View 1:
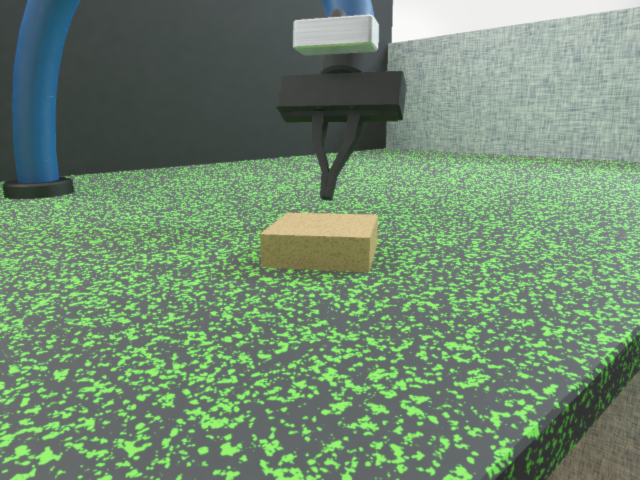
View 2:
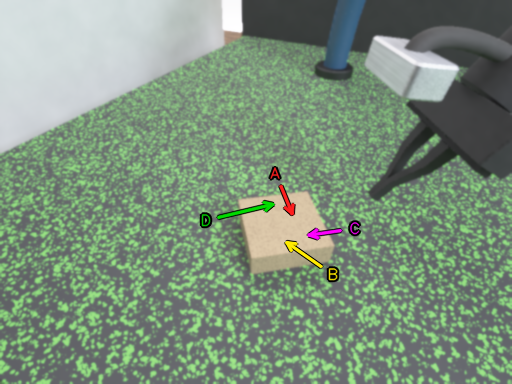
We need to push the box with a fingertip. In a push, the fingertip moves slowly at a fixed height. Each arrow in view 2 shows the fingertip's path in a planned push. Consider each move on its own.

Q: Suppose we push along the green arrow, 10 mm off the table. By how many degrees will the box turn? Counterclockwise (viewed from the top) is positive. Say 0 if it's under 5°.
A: -44

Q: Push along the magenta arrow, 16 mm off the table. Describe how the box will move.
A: It slides, and turns clockwise by about 10° (seen from above).

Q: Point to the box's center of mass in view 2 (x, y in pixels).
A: (281, 229)
